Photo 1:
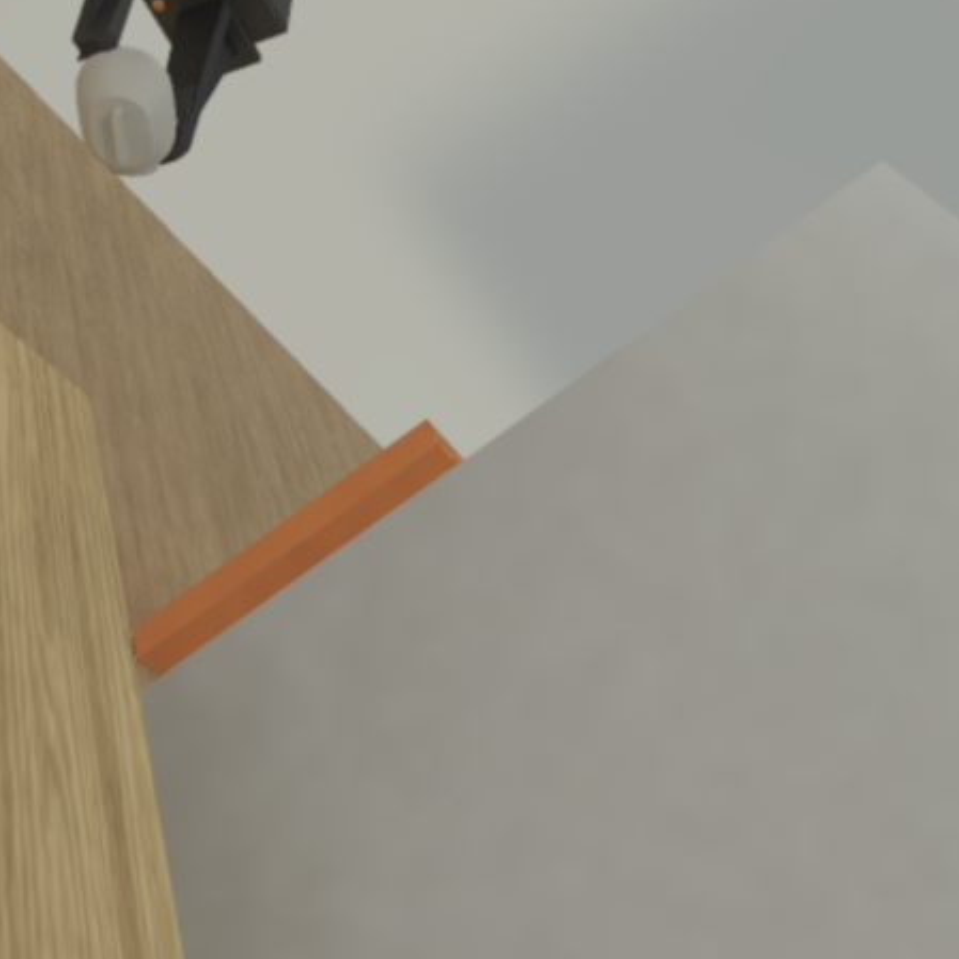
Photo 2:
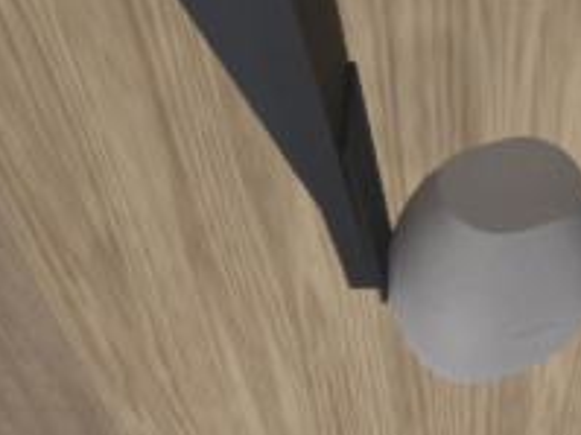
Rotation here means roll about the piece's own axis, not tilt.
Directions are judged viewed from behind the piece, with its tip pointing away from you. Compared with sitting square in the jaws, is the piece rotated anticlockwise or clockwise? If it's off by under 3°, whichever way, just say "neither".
anticlockwise

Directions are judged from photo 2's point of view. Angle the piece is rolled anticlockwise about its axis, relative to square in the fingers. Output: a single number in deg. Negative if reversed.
26.0

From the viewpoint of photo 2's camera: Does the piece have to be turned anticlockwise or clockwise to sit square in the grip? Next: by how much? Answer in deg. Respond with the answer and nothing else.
clockwise, 26.0°
